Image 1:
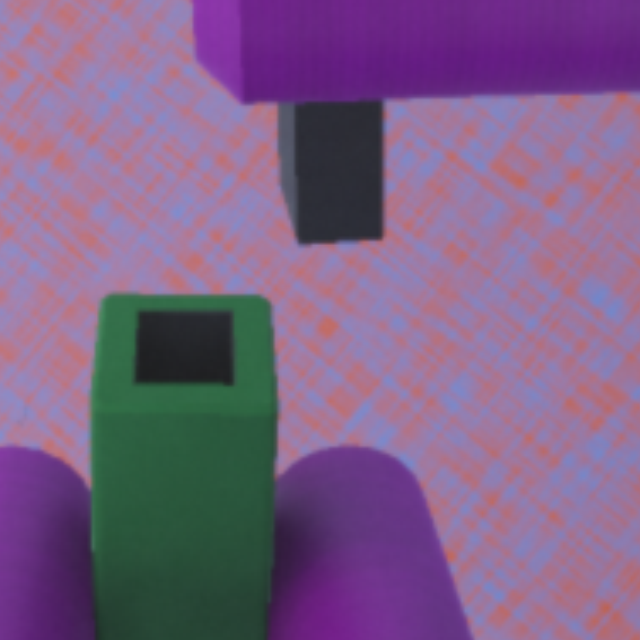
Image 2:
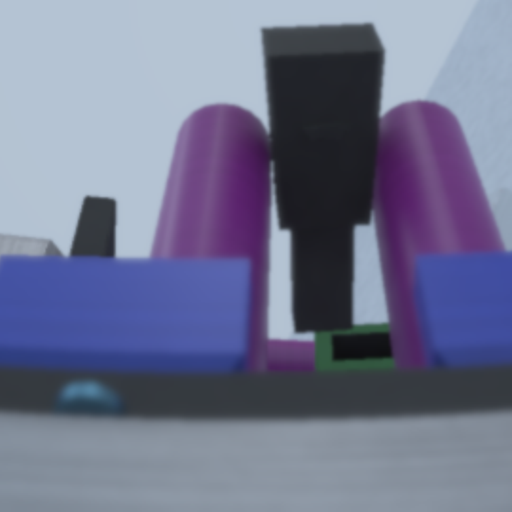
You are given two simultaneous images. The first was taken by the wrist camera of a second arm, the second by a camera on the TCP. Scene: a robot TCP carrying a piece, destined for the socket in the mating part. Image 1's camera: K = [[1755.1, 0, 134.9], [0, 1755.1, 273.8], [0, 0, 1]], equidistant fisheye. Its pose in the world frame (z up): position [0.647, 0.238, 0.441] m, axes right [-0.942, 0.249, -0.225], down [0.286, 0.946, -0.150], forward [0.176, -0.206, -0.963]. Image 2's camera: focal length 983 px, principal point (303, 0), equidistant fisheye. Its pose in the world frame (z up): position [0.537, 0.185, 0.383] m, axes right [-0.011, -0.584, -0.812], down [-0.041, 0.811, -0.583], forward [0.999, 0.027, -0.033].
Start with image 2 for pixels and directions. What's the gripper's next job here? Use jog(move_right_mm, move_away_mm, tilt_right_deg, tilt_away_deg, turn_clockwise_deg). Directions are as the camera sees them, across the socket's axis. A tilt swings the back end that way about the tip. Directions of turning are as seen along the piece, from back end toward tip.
jog(5.2, 7.6, -1, -3, 5)
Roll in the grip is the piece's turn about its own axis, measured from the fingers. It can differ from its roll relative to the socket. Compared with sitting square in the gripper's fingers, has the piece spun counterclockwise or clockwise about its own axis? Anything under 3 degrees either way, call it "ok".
Counterclockwise
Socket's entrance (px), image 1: (185, 345)
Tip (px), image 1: (330, 214)
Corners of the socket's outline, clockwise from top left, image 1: (139, 310), (231, 311), (233, 384), (135, 382)
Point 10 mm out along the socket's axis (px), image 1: (186, 185)
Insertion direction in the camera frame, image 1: [0.01, 0.88, 0.47]
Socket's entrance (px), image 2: (362, 346)
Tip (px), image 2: (321, 321)
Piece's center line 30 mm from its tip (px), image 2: (321, 103)
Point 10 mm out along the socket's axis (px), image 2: (362, 289)
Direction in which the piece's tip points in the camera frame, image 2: [0.01, 0.95, 0.32]
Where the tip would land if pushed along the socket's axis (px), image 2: (323, 384)
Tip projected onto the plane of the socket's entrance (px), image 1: (320, 398)
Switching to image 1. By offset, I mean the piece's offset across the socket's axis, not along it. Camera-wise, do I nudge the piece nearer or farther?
farther
